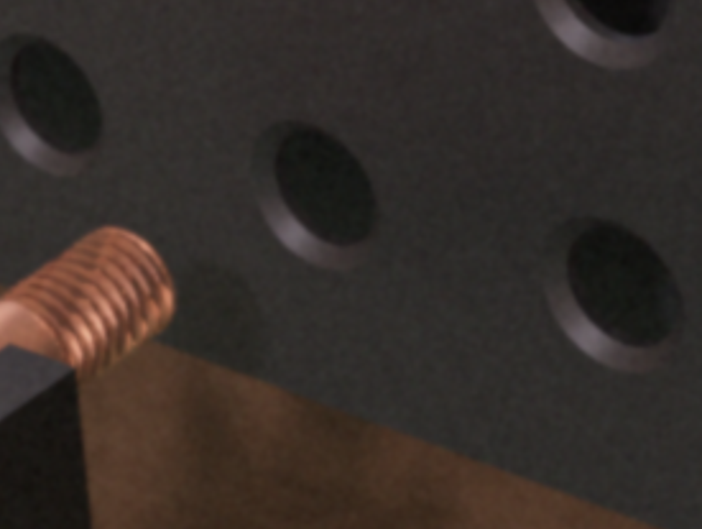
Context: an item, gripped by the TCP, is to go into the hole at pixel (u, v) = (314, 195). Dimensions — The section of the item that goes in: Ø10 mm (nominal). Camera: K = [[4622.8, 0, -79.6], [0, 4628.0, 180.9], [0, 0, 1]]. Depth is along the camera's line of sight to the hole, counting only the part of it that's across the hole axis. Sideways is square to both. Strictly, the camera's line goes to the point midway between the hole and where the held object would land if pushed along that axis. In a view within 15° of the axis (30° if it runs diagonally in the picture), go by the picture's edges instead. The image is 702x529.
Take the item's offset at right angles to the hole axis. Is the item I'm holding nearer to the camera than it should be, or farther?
It's farther than it should be.
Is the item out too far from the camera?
Yes
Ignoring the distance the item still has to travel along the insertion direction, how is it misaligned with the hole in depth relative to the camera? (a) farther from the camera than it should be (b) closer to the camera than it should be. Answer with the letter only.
a
